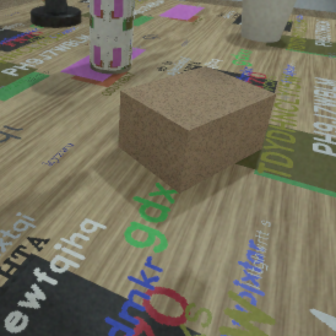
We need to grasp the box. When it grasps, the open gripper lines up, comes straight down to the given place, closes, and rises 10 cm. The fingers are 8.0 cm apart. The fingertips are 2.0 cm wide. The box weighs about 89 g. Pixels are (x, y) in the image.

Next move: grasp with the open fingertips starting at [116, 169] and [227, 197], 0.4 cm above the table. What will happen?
It slips out as the fingers close.
